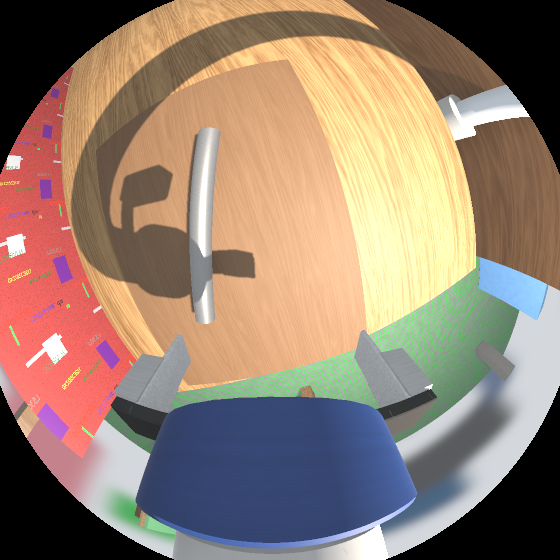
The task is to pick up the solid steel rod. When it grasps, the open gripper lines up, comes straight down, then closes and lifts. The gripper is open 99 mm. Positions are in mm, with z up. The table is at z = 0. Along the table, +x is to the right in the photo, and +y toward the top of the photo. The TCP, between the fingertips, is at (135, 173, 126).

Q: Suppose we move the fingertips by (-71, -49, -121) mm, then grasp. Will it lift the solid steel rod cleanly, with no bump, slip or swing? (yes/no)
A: no

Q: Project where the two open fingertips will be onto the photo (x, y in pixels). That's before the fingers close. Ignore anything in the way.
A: (181, 317) and (254, 318)
